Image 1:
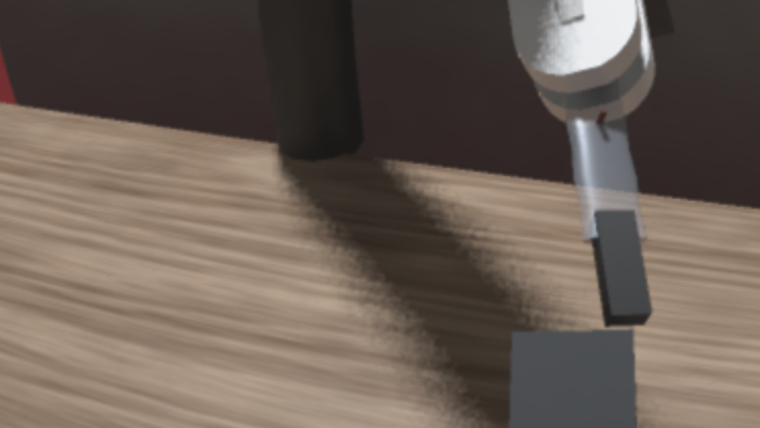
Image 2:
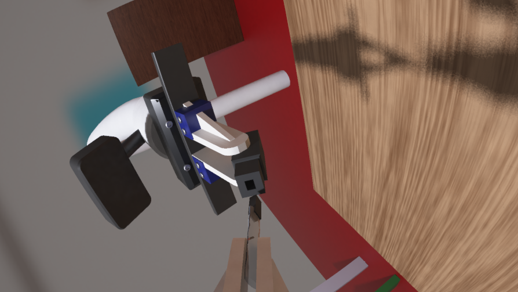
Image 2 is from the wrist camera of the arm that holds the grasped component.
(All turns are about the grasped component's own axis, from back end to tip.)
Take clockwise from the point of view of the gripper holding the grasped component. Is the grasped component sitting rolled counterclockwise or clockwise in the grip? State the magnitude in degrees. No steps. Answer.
Counterclockwise, 27°
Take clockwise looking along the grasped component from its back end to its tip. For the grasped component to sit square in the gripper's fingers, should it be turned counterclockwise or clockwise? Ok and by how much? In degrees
Clockwise, 27°
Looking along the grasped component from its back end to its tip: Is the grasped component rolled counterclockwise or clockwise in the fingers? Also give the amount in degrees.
Counterclockwise, 27°
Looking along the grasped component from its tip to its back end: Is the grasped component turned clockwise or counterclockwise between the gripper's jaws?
Clockwise
